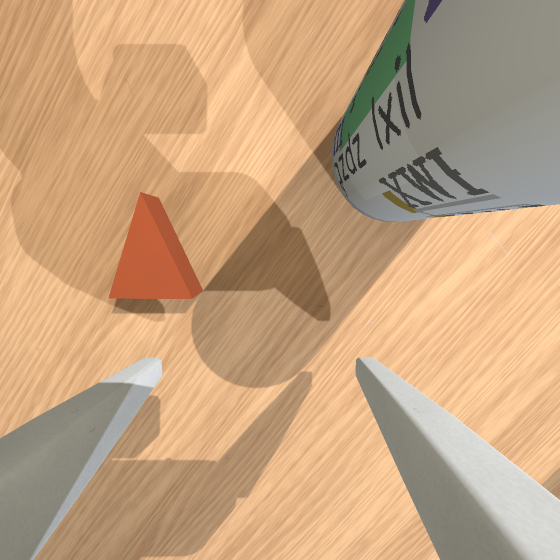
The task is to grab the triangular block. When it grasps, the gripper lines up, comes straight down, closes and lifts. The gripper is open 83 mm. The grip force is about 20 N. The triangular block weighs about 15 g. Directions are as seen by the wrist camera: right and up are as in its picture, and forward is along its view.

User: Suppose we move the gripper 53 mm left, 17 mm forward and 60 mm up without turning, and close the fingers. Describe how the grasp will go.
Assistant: It's held firmly, and lifts cleanly.

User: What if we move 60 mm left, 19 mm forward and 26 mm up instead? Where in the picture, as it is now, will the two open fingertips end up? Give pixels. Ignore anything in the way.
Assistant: (60, 301) and (224, 300)
